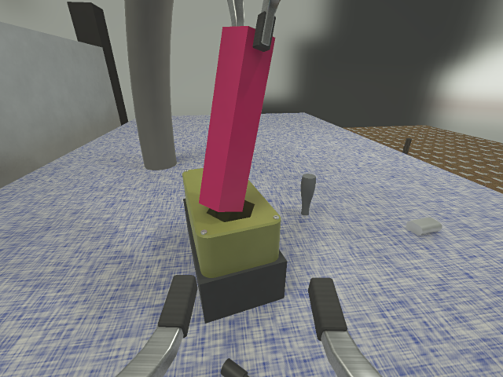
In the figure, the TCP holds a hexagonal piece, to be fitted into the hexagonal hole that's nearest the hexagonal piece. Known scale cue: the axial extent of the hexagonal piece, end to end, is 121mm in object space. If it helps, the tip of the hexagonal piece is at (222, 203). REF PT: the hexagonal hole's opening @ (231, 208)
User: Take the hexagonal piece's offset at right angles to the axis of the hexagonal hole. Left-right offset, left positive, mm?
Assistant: 7.0 mm
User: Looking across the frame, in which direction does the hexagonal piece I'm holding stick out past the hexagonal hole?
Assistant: To the left.
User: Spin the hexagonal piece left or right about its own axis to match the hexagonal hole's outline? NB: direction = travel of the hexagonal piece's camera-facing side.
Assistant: Left
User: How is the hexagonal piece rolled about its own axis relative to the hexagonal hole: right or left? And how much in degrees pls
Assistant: Right, 8°
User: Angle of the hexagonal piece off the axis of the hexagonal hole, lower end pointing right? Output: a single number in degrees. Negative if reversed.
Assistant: -12
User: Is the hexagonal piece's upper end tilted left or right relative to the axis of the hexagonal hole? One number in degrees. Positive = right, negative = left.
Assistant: 12
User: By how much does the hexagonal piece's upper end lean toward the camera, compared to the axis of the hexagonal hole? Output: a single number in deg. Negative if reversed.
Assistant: -9
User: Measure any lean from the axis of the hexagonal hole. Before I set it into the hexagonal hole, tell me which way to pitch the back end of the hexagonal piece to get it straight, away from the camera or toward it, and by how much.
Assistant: Toward the camera by 9°
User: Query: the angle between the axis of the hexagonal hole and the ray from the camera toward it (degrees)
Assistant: 60°
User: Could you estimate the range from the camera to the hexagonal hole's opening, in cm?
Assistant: 19.7 cm
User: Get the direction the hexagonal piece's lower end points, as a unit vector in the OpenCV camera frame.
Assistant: [-0.19, 0.95, 0.27]
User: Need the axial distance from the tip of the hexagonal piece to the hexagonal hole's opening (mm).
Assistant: 6.8 mm
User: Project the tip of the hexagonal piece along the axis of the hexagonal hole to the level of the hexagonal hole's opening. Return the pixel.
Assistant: (222, 210)
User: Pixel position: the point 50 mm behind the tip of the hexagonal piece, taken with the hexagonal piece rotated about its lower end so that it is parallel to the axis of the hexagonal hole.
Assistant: (218, 142)
